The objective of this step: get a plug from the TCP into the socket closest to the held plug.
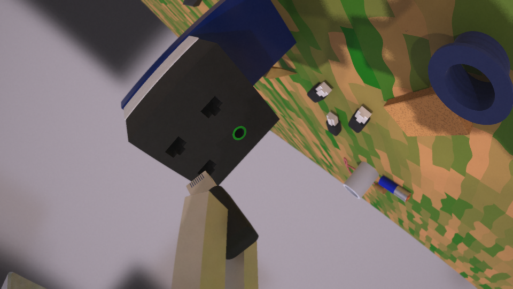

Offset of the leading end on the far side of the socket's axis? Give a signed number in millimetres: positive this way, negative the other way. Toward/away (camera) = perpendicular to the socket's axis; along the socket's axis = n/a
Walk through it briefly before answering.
Leading end at x=199, y=181, socket at x=175, y=147
Gap along the axis ≈ 30.8 mm
Pushed straight in, it lands at x=181, y=150
Its miss has a component of 5.9 px further from the camera
Scale that way ≈ 1.5 px/mm
Offset = 5.9 / 1.5 = 3.9 mm
So: +3.9
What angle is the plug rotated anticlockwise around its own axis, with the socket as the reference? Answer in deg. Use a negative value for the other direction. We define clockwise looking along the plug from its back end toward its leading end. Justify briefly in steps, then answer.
Across its leading end, its midline runs from x=189, y=189 to x=208, y=174
Matched to the socket, that would run from x=191, y=190 to x=207, y=173
So it's rolled about 12° clockwise
So: -12
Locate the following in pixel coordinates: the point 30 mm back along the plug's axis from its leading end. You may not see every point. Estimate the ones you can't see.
x=226, y=226
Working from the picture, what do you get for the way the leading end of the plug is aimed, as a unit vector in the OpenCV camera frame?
[-0.52, -0.45, 0.73]
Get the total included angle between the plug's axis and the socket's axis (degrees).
0°
